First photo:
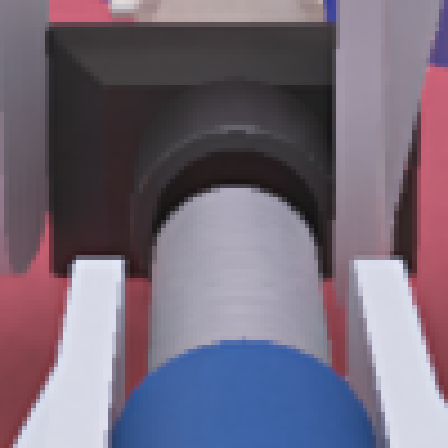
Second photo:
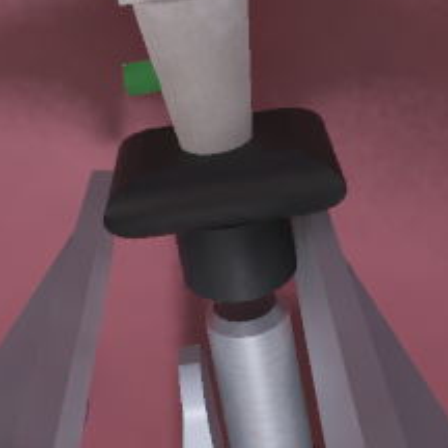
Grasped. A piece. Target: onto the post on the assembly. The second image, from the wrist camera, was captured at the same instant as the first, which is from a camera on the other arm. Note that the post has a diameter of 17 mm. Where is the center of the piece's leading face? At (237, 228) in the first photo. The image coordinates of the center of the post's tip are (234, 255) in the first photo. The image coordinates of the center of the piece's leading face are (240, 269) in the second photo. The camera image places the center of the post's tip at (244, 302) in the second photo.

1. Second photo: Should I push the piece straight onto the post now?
Yes. It's lined up and straight, so slide it straight on.
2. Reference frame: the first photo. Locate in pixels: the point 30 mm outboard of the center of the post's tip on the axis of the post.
(229, 145)
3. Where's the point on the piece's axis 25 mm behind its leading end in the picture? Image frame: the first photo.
(233, 140)
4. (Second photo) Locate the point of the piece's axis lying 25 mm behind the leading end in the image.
(218, 152)
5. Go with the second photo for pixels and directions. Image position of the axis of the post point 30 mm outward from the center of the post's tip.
(218, 163)
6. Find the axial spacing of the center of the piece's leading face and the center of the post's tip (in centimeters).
0.72
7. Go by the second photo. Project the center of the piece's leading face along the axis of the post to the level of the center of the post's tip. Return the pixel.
(246, 301)
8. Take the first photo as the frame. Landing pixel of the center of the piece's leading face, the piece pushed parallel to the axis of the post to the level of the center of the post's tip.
(238, 257)
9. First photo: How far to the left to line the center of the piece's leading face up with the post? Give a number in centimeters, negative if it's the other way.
+0.04
